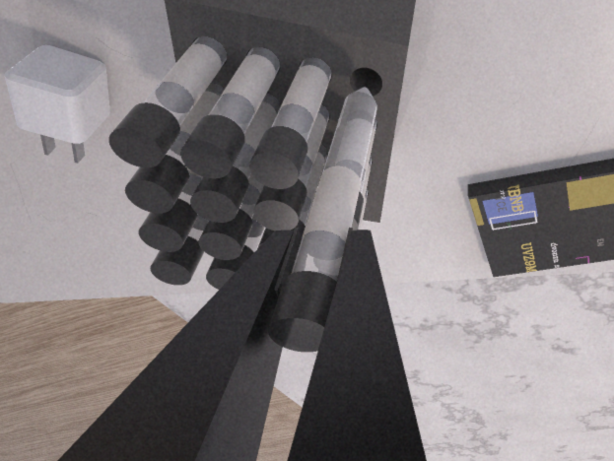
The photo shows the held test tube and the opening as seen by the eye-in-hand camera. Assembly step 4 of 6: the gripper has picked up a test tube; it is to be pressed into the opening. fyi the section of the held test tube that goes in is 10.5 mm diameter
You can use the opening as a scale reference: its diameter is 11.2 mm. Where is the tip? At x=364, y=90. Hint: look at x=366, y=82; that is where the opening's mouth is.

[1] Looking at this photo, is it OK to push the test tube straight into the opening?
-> Yes. It's lined up and straight, so guide it straight in.

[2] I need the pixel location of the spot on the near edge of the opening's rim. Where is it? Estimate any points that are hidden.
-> x=369, y=68

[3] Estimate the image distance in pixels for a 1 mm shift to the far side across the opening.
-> 2.5

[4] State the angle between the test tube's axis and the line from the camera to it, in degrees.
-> 32.3°

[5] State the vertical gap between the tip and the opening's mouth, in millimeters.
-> 5.4 mm

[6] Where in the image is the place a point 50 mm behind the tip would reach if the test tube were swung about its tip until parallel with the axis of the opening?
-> x=338, y=190

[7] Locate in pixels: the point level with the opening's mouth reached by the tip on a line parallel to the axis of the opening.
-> x=366, y=82
